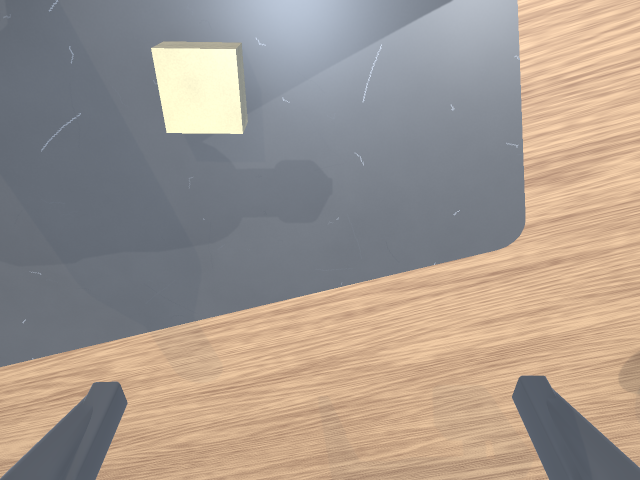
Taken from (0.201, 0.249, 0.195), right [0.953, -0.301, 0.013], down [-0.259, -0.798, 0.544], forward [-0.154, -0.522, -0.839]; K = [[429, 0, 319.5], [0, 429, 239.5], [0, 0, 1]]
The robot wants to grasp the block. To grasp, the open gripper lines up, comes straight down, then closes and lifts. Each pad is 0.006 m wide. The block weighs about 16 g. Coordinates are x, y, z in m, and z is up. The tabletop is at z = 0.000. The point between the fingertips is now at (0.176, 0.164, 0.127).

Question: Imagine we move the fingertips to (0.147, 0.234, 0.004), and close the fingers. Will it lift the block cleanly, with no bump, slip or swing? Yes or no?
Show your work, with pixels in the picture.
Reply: Open fingertips: (81, 49) and (315, 47)
Their height above the table: 0.004 m
Way in: clear.
The fingers overlap it by 0.012 m from their tips.
Width at the pads: 0.031 m
Once gripped, the pads press on it head-on.
Weight: about 16 g
Center of mass: (203, 88), 0.016 m horizontally from the middle of where it's gripped
The pads can hold that.
Answer: Yes

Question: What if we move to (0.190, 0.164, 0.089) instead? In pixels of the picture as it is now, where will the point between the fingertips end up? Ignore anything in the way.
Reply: (361, 280)

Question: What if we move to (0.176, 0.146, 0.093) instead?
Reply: (335, 340)
